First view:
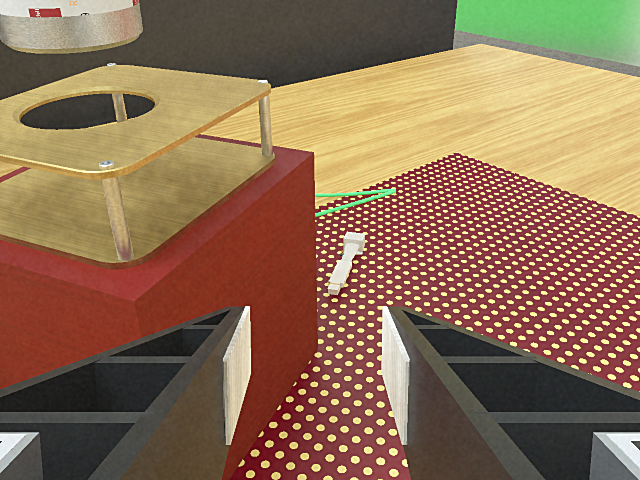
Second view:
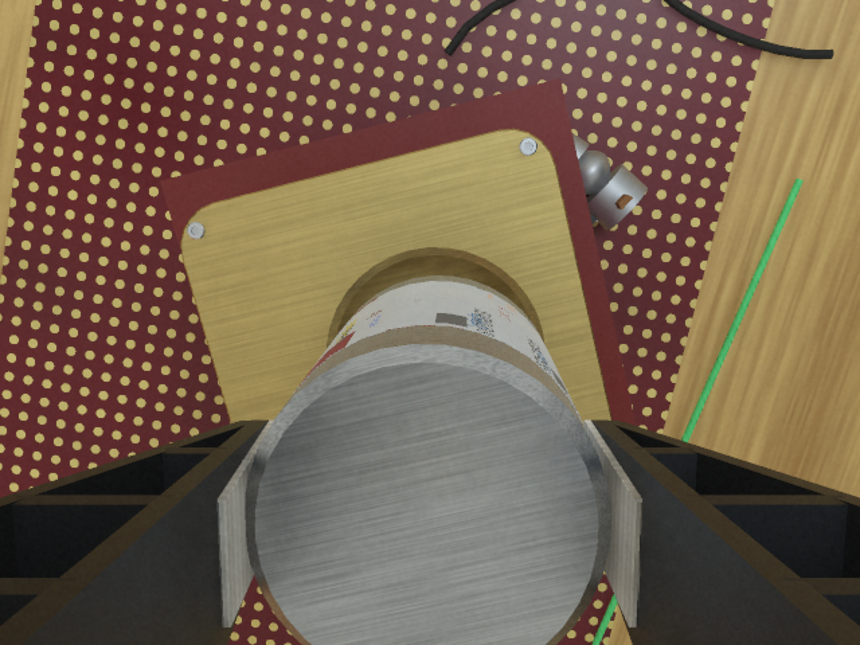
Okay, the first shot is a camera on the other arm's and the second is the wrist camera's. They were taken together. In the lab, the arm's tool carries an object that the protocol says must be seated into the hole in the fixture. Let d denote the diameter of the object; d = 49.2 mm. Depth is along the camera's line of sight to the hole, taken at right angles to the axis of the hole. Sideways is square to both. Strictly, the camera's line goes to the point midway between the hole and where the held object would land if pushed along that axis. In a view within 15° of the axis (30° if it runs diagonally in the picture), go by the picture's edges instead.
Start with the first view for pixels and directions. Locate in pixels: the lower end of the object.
x=75, y=38
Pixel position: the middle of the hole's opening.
x=88, y=105
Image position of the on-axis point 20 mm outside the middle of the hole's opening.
x=76, y=52
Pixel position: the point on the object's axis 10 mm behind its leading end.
x=69, y=10
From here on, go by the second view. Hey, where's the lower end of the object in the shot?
x=439, y=385
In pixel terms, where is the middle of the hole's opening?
x=435, y=356
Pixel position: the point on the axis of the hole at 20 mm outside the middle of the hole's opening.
x=434, y=375
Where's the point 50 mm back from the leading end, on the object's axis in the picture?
x=432, y=457
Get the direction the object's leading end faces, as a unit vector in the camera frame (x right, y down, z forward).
[0.03, -0.17, 0.99]
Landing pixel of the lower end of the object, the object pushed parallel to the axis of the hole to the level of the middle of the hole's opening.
x=440, y=361
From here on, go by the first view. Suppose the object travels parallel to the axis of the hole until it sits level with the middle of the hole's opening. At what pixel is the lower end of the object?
x=89, y=104
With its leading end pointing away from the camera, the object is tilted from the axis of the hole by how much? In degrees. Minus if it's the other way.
1
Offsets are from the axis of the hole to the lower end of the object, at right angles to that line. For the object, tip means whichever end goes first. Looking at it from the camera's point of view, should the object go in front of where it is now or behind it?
front
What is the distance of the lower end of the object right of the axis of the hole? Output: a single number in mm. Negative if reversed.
0.5
